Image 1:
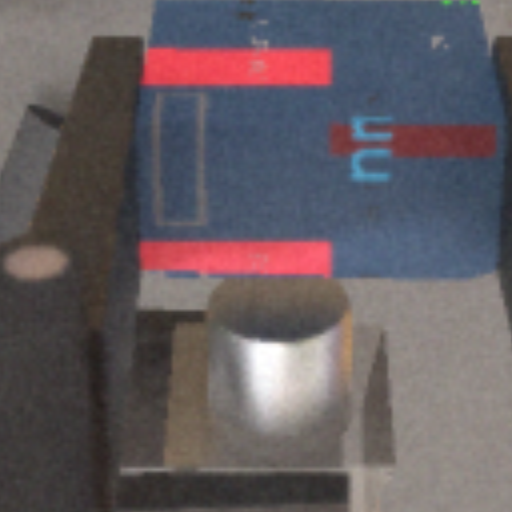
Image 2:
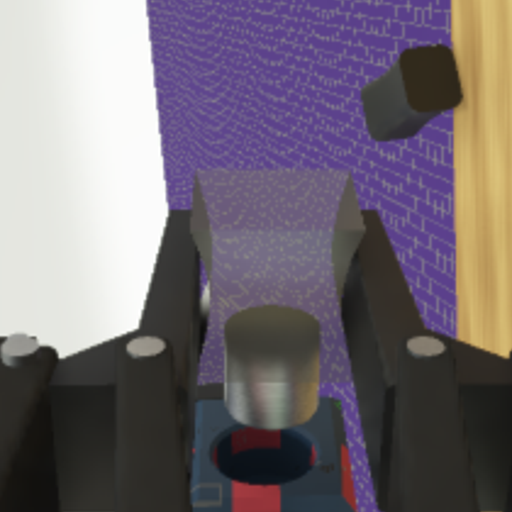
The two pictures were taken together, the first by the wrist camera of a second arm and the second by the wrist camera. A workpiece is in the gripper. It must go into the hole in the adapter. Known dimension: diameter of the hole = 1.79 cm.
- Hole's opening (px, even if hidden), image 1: [296, 220]
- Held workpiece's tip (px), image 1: [278, 302]
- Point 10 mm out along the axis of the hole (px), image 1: [295, 302]
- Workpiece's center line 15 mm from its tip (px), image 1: [279, 414]
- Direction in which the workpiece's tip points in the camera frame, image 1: [-0.01, -0.86, -0.51]
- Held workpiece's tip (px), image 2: [271, 404]
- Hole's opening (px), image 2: [264, 451]
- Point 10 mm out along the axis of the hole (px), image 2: [263, 403]
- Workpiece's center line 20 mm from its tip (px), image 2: [273, 299]
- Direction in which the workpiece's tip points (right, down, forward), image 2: [-0.01, 0.89, 0.46]
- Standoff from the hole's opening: 10.8 mm
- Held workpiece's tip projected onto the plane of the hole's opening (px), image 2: [272, 456]
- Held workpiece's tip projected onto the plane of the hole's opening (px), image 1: [279, 213]
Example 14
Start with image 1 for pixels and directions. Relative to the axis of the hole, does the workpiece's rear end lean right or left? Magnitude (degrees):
1° right
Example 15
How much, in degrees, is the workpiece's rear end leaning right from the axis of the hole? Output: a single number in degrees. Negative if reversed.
+1
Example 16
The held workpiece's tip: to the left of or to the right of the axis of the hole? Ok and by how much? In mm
1.8 mm left
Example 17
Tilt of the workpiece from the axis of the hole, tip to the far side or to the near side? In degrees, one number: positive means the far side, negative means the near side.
-2
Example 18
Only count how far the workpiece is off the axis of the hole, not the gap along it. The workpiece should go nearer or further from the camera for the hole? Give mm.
Nearer, 1.3 mm.
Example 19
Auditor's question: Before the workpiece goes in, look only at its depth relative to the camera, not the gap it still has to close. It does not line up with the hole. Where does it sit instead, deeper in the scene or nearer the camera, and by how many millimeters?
Deeper in the scene, 1.3 mm
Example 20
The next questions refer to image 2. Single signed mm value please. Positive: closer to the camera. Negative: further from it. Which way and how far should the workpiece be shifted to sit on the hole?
-1.7
